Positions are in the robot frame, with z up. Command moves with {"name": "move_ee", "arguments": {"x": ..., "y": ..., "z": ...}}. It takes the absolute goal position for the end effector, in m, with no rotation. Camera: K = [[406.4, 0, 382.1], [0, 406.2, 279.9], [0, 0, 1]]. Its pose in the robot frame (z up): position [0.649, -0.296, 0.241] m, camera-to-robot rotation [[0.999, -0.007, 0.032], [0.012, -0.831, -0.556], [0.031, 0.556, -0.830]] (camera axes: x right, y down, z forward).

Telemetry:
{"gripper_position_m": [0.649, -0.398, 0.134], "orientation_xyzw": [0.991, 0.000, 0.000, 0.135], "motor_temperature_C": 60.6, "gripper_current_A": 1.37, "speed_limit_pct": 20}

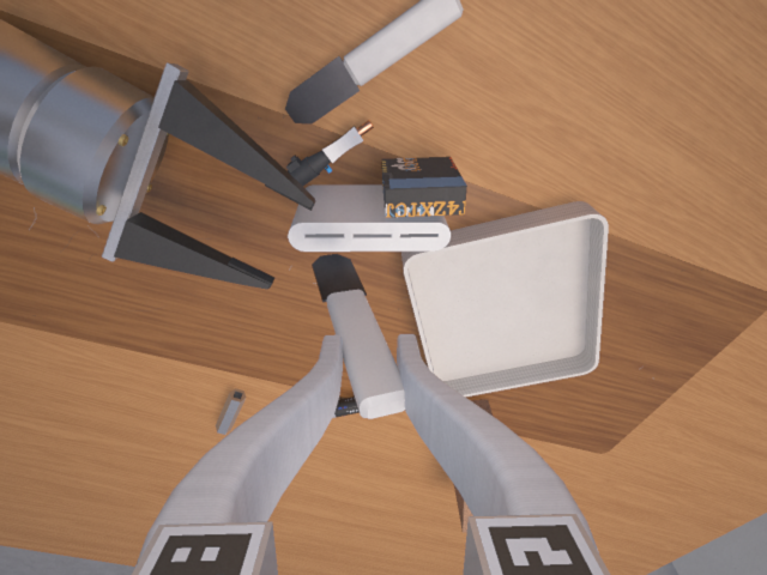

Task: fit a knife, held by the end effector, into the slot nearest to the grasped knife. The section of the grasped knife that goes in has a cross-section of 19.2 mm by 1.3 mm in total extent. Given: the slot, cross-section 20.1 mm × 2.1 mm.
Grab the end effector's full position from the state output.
[0.649, -0.398, 0.134]

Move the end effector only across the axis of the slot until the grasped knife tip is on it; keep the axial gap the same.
{"name": "move_ee", "arguments": {"x": 0.647, "y": -0.392, "z": 0.134}}
